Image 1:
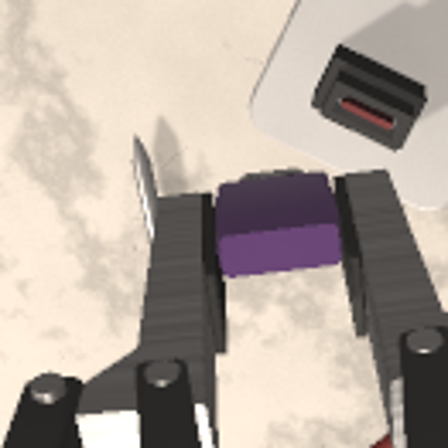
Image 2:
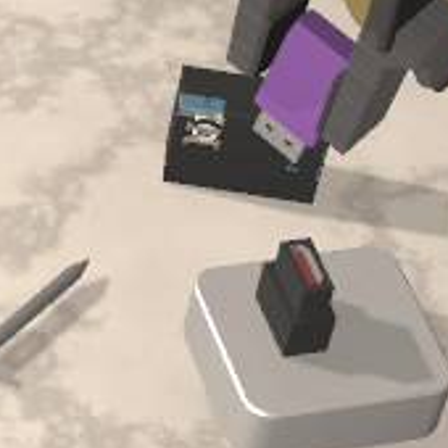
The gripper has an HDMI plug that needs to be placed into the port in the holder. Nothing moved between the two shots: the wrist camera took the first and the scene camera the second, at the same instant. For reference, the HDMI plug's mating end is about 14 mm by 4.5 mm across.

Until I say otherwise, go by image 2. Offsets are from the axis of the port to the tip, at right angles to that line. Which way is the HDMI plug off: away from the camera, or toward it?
away

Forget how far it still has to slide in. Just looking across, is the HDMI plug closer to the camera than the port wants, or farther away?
farther away

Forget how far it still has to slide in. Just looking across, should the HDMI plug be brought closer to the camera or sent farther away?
closer

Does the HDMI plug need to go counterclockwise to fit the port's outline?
No

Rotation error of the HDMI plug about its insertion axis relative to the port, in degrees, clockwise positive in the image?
-32

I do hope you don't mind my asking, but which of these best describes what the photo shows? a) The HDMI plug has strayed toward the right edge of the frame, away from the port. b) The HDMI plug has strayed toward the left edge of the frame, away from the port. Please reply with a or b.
b

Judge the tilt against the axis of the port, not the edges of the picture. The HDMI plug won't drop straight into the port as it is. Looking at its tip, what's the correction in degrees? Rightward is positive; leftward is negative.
+9°
